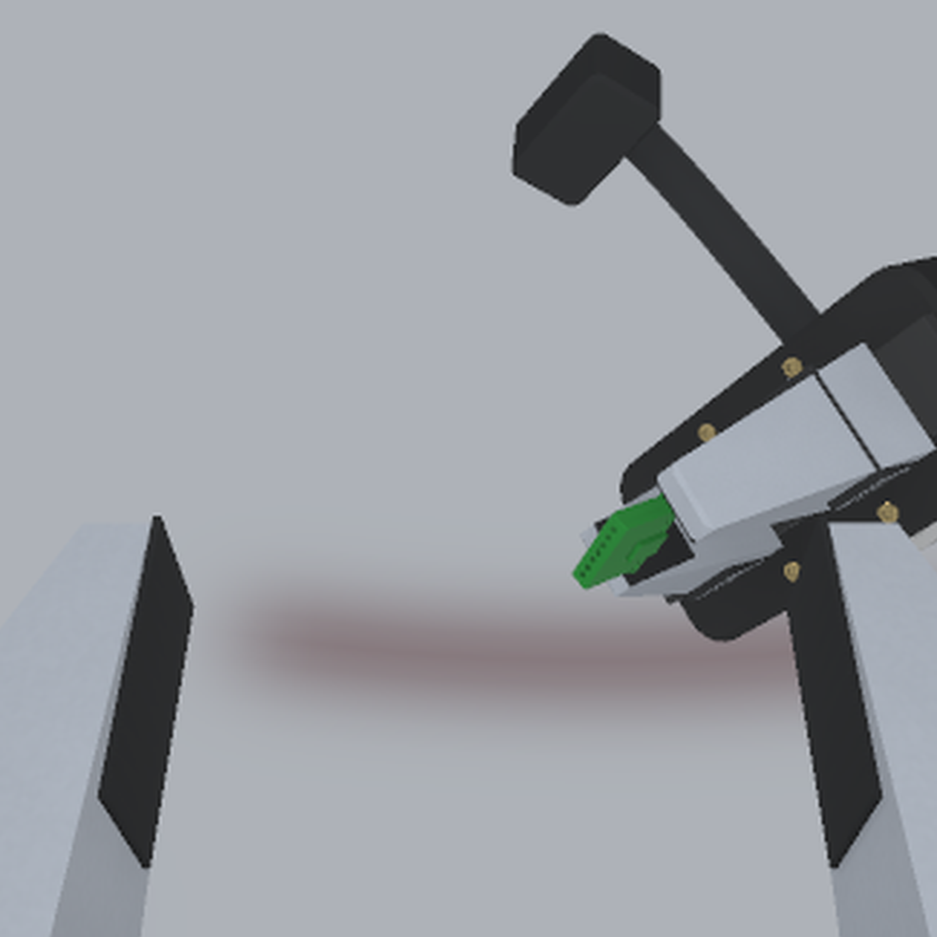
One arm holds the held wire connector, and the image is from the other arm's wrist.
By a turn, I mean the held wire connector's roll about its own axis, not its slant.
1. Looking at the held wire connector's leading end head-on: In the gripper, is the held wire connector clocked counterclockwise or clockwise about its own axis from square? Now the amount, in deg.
15° counterclockwise
